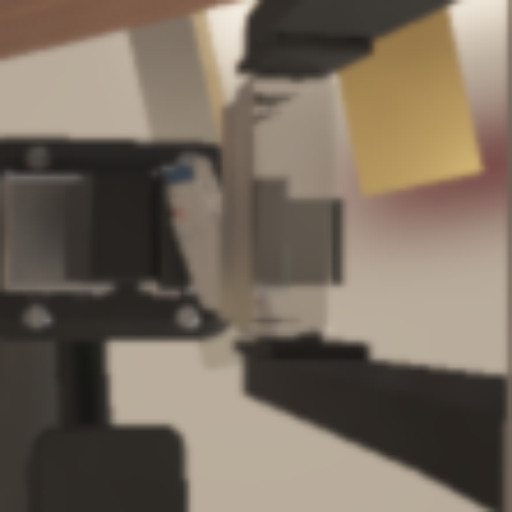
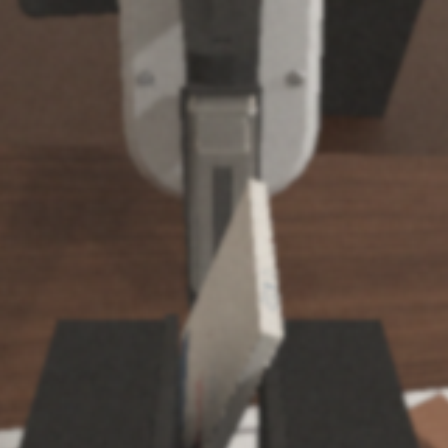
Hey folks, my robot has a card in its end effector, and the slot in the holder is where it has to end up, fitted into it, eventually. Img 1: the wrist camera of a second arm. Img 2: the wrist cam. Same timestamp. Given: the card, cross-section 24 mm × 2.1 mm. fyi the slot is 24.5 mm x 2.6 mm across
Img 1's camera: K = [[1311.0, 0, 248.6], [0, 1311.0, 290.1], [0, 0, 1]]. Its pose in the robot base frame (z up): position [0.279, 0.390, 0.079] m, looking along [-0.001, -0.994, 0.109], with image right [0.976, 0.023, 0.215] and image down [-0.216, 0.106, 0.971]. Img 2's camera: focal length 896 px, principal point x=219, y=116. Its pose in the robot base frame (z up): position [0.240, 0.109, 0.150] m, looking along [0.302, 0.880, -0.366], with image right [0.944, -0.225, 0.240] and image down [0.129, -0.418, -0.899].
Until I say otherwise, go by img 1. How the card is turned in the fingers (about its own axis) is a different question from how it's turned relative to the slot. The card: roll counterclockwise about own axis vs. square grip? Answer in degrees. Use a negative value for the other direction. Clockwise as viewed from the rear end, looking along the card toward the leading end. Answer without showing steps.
-21
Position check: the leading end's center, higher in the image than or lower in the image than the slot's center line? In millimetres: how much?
Lower, 3.2 mm
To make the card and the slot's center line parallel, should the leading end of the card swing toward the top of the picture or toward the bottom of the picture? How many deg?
Up, 1°
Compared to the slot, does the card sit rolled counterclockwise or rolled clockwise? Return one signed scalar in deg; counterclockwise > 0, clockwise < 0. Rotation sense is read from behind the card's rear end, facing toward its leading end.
-21
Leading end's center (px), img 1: x=228, y=237
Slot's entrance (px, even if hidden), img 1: x=245, y=213
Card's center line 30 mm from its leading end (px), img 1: x=186, y=238
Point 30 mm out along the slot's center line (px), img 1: x=198, y=220
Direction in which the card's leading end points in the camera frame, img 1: [0.25, 0.04, -0.97]
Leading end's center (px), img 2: x=222, y=260
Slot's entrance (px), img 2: x=222, y=248
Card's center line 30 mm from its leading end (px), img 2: x=224, y=419
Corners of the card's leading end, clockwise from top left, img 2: x=249, y=178, x=265, y=183, x=197, y=336, x=182, y=331
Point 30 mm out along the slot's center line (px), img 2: x=223, y=383
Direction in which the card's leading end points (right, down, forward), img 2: [0.00, -0.36, 0.93]
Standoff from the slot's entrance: 9.2 mm
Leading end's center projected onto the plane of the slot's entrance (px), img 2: x=222, y=227
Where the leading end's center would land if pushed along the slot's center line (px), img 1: x=244, y=236
